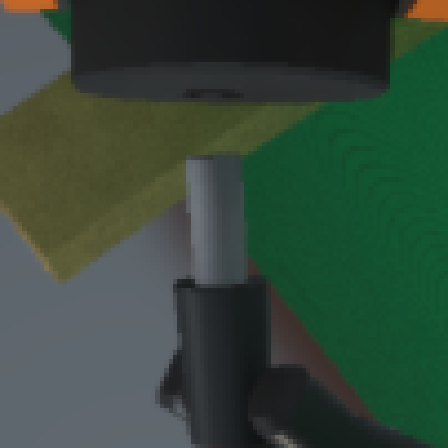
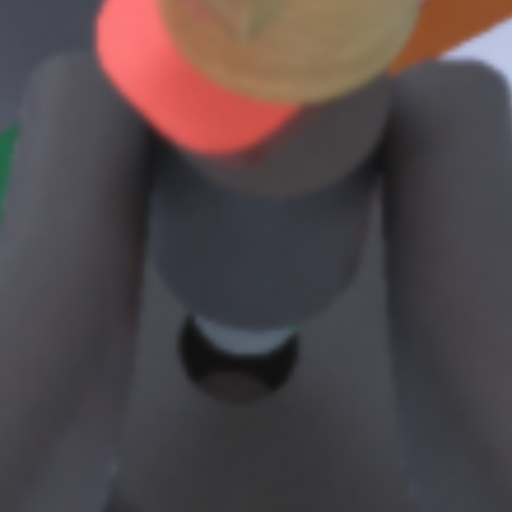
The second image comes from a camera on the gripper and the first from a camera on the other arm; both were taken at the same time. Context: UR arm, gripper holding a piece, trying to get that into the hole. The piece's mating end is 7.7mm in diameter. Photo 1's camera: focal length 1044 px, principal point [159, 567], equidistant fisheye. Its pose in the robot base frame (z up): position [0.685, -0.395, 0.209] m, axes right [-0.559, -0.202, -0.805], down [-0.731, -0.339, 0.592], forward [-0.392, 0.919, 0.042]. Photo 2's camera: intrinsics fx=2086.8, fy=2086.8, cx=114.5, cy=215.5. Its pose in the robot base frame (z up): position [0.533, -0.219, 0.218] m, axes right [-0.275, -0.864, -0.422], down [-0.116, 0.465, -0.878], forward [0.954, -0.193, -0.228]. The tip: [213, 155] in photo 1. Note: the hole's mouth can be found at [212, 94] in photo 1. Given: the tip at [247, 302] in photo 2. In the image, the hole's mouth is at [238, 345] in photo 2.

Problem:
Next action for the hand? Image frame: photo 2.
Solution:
Swing the piece's tail end 6 degrees further from the camera, pivoting on its tip. Then guide it straight in.
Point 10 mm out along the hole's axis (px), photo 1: [212, 164]
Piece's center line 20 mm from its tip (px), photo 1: [222, 294]
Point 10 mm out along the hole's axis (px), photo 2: [244, 295]
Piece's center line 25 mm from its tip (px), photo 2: [261, 189]
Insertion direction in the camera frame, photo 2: [0.01, 0.41, 0.91]
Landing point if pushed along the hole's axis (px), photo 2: [241, 345]
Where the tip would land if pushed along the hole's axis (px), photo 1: [213, 94]
